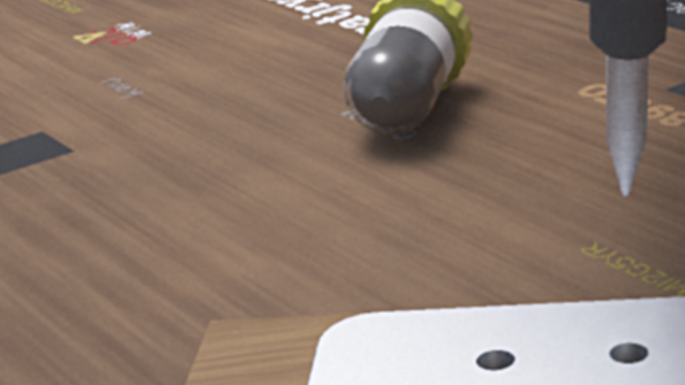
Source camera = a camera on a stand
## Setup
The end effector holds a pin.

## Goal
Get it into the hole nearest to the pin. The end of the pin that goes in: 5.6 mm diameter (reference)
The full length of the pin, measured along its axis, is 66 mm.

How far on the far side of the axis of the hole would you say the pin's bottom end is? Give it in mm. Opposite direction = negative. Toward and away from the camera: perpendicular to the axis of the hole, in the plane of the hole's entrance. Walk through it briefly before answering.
Lower end at (625, 194), hole at (628, 353)
Gap along the axis ≈ 25.8 mm
Pushed straight in, it lands at (629, 353)
Its miss has a component of 0.1 px closer to the camera
Scale that way ≈ 3.62 px/mm
Offset = 0.1 / 3.62 = 0.0 mm
Answer: 0.0
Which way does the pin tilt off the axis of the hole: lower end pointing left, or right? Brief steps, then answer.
Lower end at (625, 194)
20 mm back along its center line: (627, 57)
If it were straight, that would be at (622, 57)
The difference has a component of 5.4 px right
At about 7.61 px/mm, that's 5.4 / 7.61 = 0.7 mm
Its upper end leans asin(0.7 / 20) = 2° that way, so its lower end points left
Answer: left
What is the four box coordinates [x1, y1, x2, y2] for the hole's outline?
[608, 342, 649, 363]
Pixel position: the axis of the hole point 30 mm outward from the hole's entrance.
(624, 166)
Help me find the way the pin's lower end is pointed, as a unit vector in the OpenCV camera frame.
[0.01, 0.89, 0.46]
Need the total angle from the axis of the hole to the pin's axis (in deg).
2 degrees
